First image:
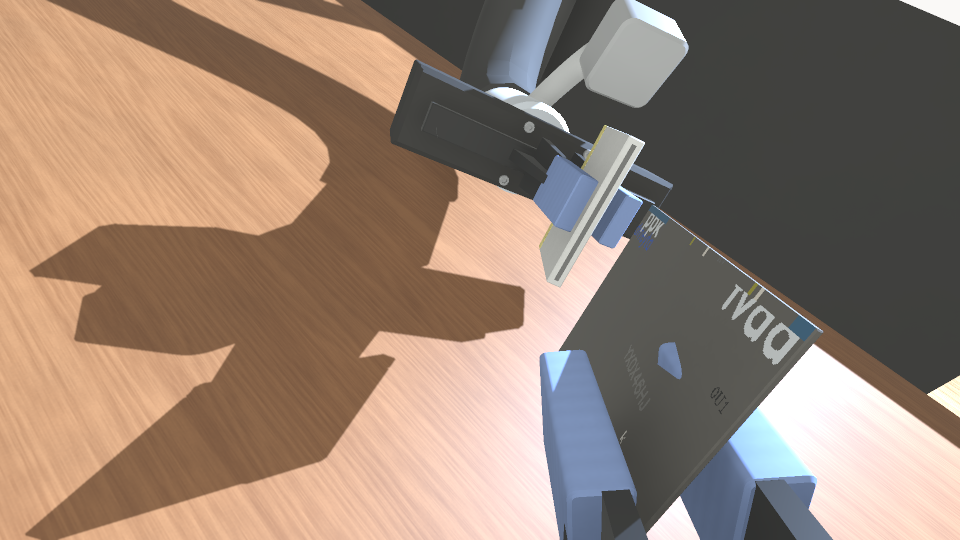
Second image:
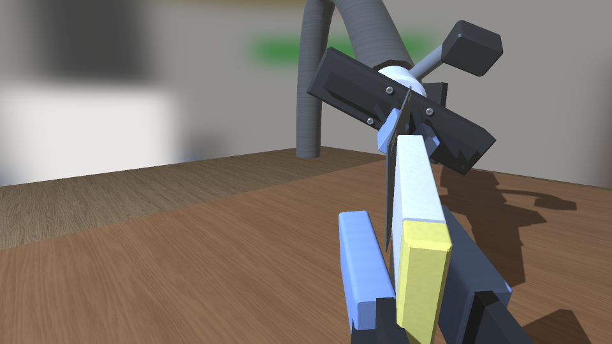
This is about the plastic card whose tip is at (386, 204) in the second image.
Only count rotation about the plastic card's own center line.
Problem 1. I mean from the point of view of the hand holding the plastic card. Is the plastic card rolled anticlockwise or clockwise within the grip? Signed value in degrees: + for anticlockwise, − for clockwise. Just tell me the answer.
-31.9
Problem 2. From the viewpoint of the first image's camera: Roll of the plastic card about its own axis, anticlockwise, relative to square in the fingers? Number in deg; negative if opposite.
-31.9
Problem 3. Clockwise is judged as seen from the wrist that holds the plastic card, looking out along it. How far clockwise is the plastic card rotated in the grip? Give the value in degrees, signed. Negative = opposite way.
31.9
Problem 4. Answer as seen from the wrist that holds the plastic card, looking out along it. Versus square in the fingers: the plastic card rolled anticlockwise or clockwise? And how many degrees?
31.9 deg clockwise
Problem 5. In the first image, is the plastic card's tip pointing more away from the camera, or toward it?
Away
